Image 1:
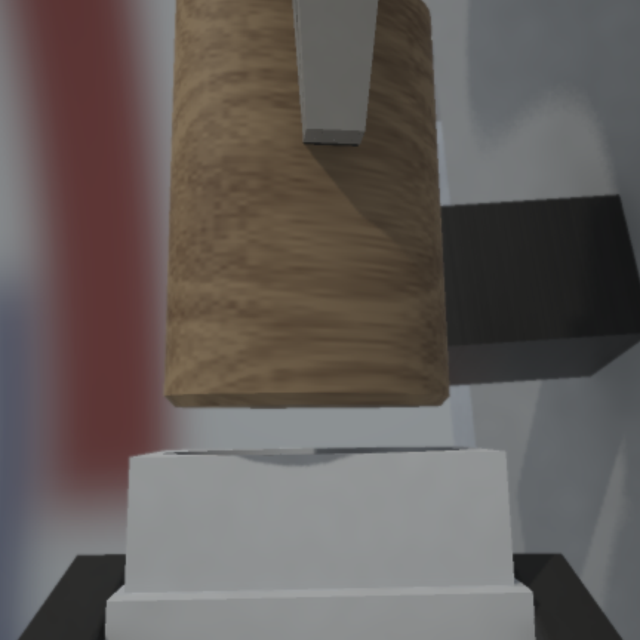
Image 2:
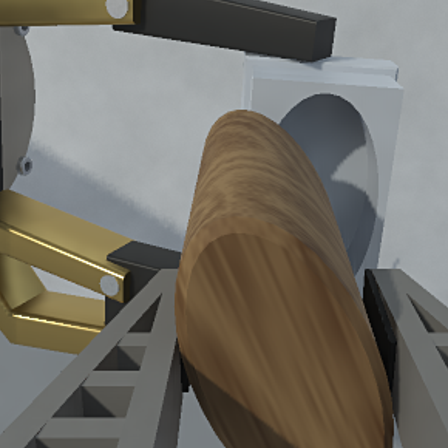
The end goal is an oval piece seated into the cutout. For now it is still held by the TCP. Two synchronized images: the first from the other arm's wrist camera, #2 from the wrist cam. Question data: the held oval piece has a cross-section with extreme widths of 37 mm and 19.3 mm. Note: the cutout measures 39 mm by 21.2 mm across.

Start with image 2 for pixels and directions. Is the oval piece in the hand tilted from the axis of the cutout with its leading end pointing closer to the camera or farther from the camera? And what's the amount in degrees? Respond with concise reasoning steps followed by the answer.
Leading end at [272, 215]
50 mm back along its center line: [286, 361]
If it were straight, that would be at [286, 361]
The difference has a component of 0.0 px closer to the camera
At about 8.26 px/mm, that's 0.0 / 8.26 = 0.0 mm
Its rear end leans asin(0.0 / 50) = 0° that way
Final answer: 0°

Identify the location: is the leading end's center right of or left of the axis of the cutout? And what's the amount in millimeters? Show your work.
Leading end at [272, 215], cutout at [314, 209]
Gap along the axis ≈ 5.4 mm
Pushed straight in, it lands at [271, 206]
Its miss has a component of 42.1 px left
Scale that way ≈ 5.89 px/mm
Offset = 42.1 / 5.89 = 7.1 mm
Final answer: Left, 7.1 mm

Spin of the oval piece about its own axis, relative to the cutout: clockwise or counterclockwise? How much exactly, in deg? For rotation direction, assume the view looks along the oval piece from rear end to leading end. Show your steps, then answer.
Across its leading end, its midline runs from [225, 234] to [320, 197]
Matched to the cutout, that would run from [221, 212] to [323, 219]
So it's rolled about 27° counterclockwise
Final answer: Counterclockwise, 27°

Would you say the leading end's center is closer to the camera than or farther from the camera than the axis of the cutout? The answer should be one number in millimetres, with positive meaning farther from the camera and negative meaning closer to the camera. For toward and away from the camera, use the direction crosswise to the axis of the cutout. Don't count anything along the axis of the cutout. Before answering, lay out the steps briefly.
Image 2: leading end at [272, 215], cutout at [314, 209]
Image 1: leading end at [316, 406], cutout at [316, 450]
Let g be the gap along the axis, d the offset away from image 2's camera, and s the offset to the right in image 2
s ≈ -7.1 mm
In image 2 it looks -0.8 mm out along the axis: 0.31 g + 0.95 d + 0.08 s = -0.8
In image 1 it looks 5.1 mm out along the axis: 1.0 g + 0.01 d + 0.03 s = 5.1
Solving: g = 5.3 mm, d = -2.0 mm
Final answer: -2.0

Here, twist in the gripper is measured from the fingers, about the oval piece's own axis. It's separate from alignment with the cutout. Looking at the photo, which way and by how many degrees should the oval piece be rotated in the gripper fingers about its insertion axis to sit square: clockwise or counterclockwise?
clockwise, 22°
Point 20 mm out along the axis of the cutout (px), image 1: [314, 296]
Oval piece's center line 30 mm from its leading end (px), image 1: [313, 168]
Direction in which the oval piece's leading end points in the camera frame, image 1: [0.01, 0.98, -0.21]
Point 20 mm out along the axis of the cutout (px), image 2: [325, 250]
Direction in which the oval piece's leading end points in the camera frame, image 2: [0.00, -0.42, 0.91]
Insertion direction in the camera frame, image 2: [0.00, -0.42, 0.91]
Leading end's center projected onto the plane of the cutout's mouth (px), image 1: [317, 452]
